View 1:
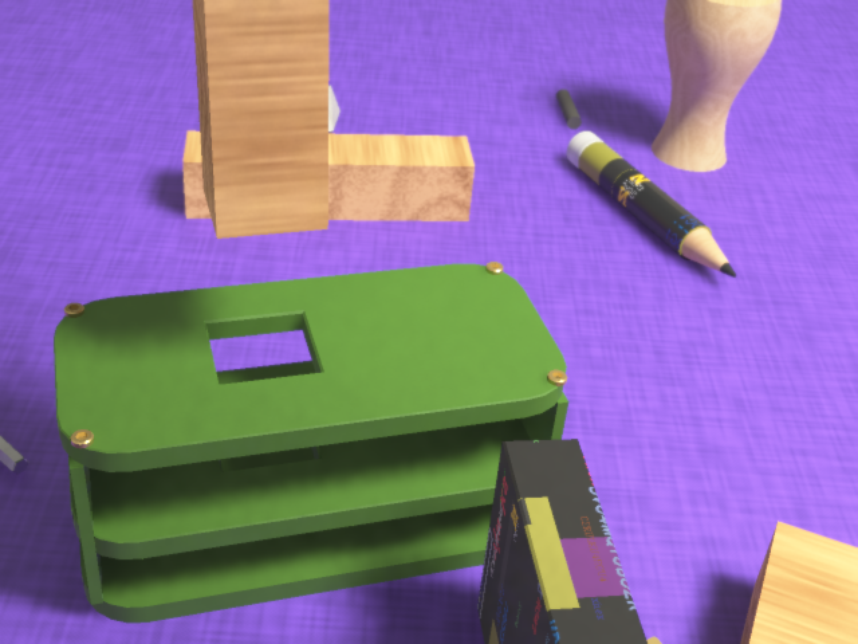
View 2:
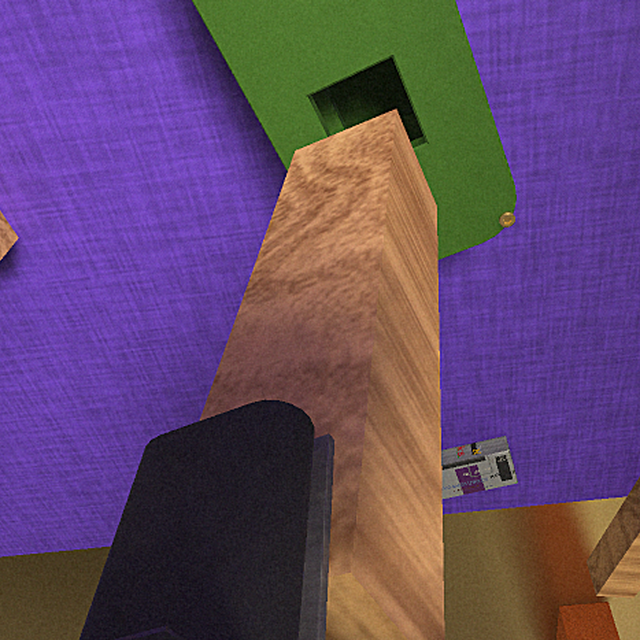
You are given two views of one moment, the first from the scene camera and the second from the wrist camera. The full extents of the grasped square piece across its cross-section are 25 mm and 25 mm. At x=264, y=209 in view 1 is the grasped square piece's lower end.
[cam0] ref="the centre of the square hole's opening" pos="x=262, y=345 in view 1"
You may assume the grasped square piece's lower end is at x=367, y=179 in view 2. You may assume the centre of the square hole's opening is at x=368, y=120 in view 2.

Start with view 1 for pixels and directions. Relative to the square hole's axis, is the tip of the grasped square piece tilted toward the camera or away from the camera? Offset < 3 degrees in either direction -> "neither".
Toward

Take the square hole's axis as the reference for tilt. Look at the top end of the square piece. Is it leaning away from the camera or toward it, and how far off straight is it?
Away from the camera, 4.6 degrees
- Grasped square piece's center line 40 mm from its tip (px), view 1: x=259, y=41
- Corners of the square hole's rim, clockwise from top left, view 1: x=206, y=321, x=302, y=311, x=321, y=370, x=219, y=383
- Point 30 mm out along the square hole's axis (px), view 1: x=260, y=246
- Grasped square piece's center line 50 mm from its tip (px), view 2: x=348, y=307
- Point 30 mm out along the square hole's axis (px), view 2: x=369, y=164
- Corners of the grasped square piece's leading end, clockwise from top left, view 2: x=295, y=150, x=396, y=108, x=436, y=206, x=343, y=240
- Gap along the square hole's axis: 40.3 mm
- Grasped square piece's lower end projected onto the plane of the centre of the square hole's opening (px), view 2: x=367, y=117
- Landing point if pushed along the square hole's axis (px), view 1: x=266, y=345

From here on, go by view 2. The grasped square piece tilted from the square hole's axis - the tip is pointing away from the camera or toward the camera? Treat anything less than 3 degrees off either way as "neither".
neither

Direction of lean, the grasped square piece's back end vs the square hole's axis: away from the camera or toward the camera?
Away
